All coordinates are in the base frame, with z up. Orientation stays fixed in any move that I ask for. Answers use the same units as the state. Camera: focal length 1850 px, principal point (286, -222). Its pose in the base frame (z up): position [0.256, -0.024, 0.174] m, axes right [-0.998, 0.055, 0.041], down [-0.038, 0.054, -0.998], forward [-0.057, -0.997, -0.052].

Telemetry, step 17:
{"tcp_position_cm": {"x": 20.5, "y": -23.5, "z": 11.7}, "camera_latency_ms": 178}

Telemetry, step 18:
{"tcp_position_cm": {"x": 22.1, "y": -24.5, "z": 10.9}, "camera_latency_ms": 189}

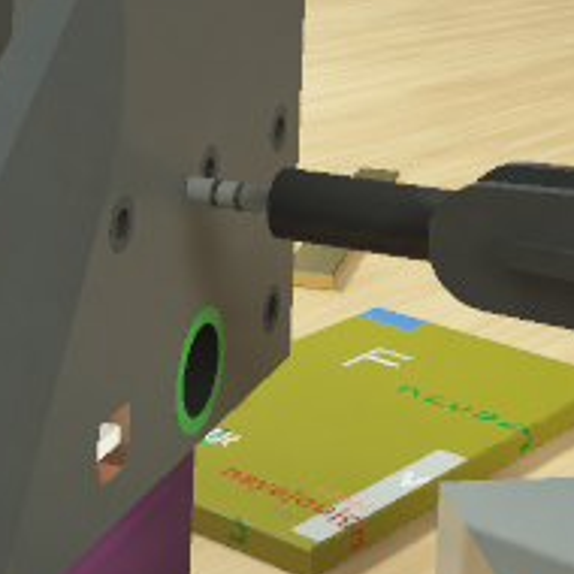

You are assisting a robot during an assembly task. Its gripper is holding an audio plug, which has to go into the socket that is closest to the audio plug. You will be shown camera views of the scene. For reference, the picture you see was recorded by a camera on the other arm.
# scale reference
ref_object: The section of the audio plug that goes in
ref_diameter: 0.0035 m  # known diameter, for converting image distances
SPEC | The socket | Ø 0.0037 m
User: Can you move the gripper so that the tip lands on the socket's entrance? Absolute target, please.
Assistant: {"x": 21.8, "y": -25.2, "z": 11.0}
